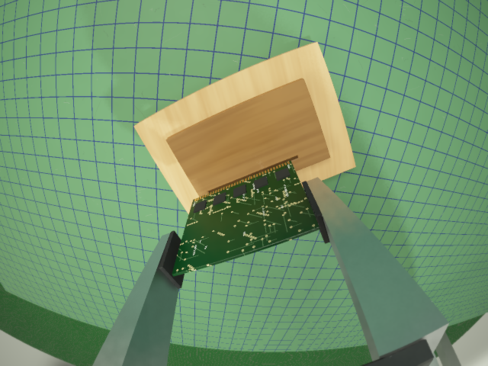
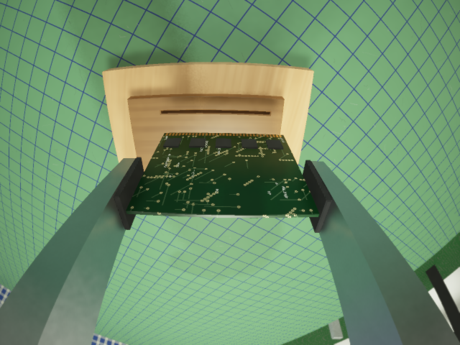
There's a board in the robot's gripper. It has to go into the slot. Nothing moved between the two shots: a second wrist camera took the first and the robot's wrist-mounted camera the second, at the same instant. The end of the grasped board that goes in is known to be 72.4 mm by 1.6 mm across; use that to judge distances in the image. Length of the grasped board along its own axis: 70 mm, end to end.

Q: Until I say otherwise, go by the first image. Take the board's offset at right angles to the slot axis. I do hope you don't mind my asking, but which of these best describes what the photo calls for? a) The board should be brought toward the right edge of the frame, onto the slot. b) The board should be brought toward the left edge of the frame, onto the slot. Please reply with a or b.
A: a
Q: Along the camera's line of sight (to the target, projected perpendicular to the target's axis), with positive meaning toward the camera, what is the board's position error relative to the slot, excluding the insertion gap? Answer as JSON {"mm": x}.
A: {"mm": 4.9}
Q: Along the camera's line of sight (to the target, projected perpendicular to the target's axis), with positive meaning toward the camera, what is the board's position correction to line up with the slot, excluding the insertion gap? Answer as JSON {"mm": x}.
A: {"mm": -4.9}
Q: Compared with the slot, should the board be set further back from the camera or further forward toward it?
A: Further back
